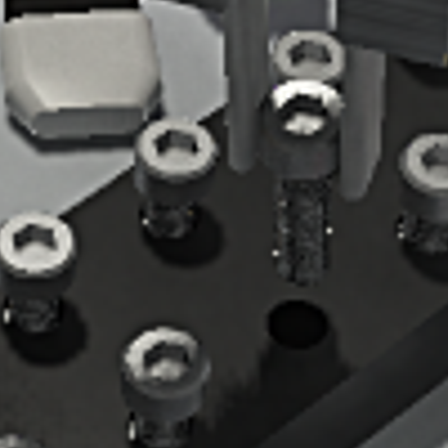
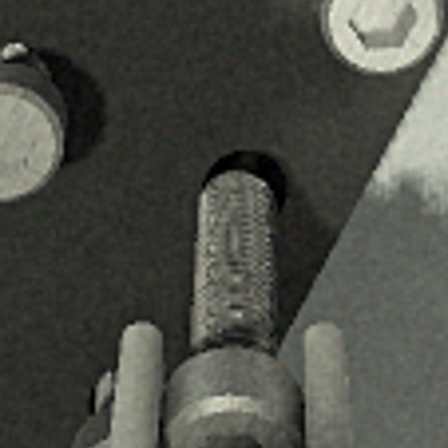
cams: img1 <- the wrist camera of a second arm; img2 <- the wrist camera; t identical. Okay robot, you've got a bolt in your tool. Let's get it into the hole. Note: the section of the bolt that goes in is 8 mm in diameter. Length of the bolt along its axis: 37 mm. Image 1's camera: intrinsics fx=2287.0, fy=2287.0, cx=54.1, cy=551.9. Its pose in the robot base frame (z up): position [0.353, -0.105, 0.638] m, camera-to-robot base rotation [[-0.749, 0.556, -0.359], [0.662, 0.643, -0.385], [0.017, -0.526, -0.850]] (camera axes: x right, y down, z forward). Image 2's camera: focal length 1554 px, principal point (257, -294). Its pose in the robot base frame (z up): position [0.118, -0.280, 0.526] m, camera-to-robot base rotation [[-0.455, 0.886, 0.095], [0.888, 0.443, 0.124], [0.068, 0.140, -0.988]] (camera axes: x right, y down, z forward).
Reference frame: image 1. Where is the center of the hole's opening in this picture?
(297, 324)
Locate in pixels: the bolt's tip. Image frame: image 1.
(302, 265)
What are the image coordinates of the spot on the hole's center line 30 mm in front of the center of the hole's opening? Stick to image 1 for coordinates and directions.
(320, 193)
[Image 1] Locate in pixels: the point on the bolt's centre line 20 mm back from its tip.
(302, 187)
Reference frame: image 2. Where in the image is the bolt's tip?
(237, 202)
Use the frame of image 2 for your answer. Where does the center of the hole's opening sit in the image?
(244, 190)
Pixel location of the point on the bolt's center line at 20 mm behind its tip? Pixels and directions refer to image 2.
(234, 327)
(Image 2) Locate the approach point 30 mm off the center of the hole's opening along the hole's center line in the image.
(264, 336)
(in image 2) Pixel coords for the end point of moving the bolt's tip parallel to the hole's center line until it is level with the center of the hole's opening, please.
(232, 162)
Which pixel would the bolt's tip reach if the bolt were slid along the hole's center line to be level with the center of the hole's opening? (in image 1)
(295, 305)
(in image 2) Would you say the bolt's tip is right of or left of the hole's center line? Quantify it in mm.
1 mm left
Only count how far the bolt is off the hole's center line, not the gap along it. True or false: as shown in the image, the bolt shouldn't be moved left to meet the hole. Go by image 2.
True
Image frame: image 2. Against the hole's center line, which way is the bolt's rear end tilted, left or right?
left
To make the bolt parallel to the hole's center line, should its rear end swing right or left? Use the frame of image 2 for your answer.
right
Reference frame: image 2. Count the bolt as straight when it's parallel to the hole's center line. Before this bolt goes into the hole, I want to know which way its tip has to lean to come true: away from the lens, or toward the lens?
Away from the lens
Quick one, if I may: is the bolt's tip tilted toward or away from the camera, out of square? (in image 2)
Toward
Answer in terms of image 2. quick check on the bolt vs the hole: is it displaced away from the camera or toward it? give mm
toward the camera, 3 mm
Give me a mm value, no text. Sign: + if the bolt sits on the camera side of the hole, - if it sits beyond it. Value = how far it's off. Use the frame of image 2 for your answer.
3
